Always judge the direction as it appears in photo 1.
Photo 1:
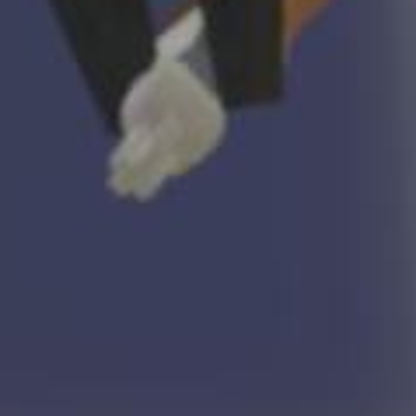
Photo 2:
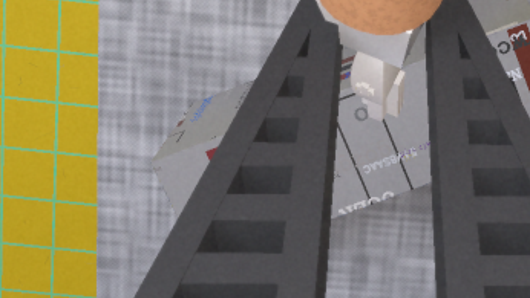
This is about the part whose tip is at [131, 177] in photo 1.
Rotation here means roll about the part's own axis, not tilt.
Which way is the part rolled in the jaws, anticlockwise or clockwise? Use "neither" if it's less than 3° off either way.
anticlockwise
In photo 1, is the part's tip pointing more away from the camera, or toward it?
toward
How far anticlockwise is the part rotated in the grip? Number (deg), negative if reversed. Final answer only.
24
